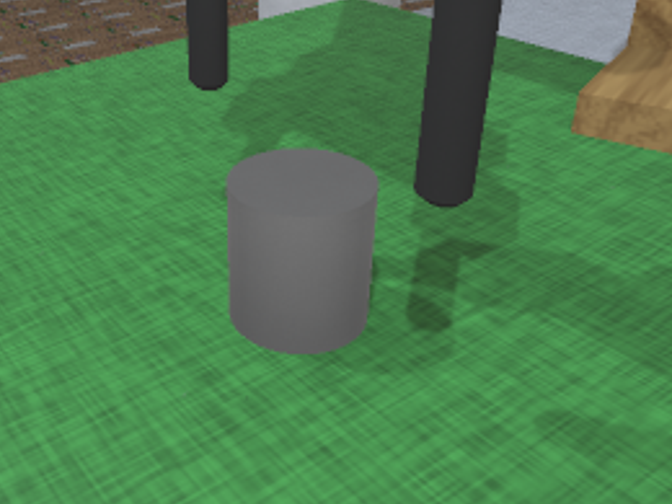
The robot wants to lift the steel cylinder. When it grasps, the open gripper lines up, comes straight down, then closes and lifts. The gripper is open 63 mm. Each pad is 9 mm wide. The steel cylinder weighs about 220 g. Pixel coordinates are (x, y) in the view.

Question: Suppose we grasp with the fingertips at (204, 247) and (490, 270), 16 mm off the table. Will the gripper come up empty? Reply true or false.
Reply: false
